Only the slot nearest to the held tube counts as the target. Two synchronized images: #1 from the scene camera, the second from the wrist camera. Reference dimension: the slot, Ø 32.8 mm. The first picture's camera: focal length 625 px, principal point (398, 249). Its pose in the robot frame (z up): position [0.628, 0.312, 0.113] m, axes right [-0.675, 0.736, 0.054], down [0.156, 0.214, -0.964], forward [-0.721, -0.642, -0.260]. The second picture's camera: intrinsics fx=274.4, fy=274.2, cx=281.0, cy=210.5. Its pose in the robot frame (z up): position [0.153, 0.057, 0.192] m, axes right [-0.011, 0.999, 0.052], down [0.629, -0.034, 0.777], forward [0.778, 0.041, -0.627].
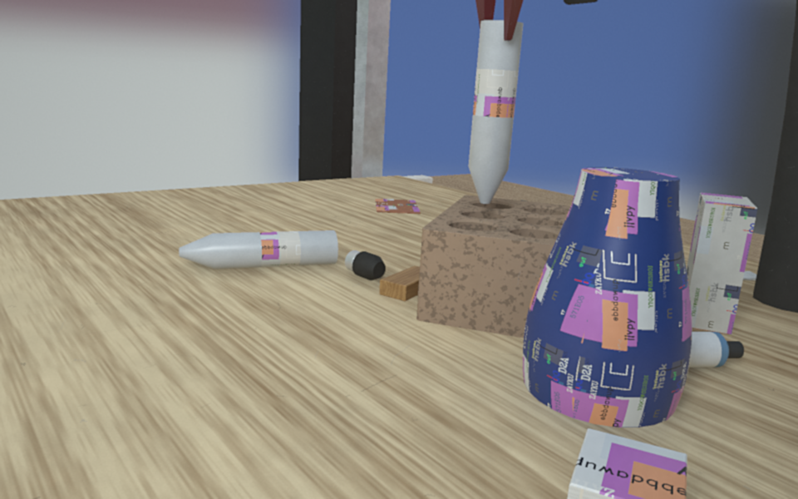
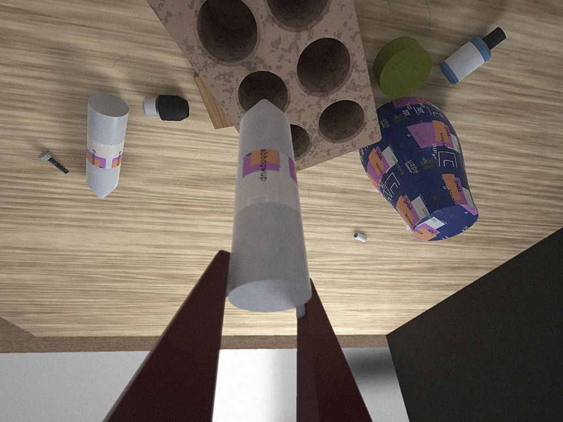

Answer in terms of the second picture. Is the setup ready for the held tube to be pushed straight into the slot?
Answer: Yes. It's lined up and straight, so guide it straight in.
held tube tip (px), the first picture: (485, 202)
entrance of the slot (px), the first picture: (483, 213)
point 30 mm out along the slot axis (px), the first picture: (486, 173)
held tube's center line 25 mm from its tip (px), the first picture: (488, 169)
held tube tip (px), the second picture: (264, 104)
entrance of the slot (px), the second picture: (263, 97)
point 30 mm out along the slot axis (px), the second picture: (263, 124)
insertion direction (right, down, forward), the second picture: [-0.05, -0.78, 0.63]
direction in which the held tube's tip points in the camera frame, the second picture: [-0.06, -0.78, 0.63]
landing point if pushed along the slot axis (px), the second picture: (264, 97)
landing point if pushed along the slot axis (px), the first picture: (484, 213)
